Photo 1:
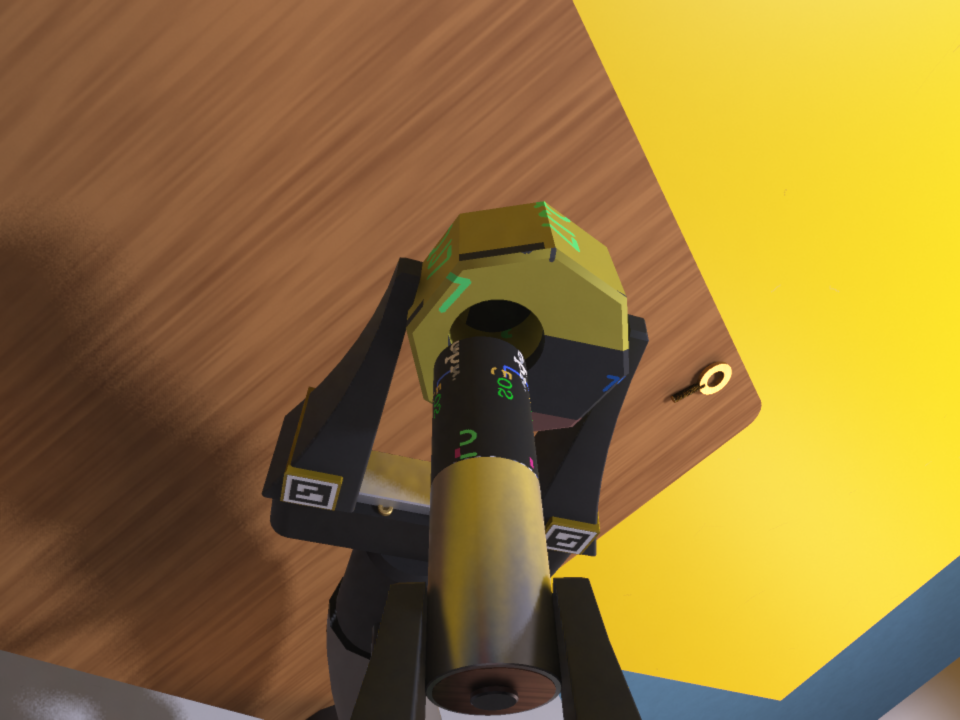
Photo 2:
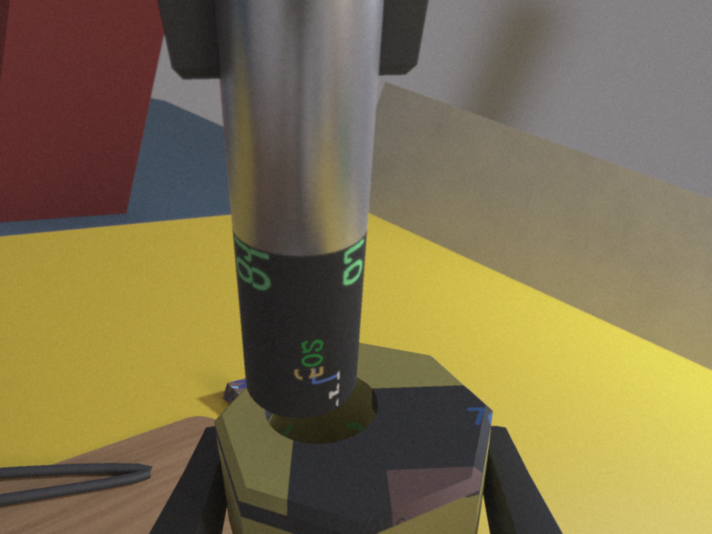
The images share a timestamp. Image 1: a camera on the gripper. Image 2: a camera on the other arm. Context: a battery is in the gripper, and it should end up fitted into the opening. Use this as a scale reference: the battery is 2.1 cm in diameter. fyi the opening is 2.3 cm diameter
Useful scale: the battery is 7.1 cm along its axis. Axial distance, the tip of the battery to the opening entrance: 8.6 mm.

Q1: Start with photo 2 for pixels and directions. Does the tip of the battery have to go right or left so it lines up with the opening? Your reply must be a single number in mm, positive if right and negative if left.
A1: 3.6

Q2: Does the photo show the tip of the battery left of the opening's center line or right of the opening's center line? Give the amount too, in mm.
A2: 3.6 mm left

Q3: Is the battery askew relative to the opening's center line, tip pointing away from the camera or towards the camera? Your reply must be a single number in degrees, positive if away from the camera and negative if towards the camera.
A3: 9

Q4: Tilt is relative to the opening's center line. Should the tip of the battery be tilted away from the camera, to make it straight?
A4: No

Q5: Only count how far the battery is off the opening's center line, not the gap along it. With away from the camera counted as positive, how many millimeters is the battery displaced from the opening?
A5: -2.6 mm

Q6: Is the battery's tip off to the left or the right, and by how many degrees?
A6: The left, 3°
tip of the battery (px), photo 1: [479, 369]
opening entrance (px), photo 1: [496, 341]
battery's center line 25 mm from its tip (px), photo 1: [483, 457]
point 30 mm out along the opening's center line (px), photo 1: [501, 423]
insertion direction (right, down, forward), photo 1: [-0.02, -0.57, 0.82]
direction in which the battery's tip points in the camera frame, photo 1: [-0.03, -0.69, 0.72]
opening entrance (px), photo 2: [321, 403]
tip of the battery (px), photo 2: [301, 376]
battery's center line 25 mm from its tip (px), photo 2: [301, 265]
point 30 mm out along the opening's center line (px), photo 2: [315, 267]
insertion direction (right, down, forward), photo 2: [0.01, 0.92, 0.38]
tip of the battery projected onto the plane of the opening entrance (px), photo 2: [304, 413]
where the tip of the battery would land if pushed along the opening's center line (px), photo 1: [479, 348]

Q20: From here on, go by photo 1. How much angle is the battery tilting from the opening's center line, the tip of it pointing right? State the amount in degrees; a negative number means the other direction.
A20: 0

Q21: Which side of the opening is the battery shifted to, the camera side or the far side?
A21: The far side, 1.7 mm.

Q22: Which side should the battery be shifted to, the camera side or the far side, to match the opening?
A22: The camera side, 1.7 mm.
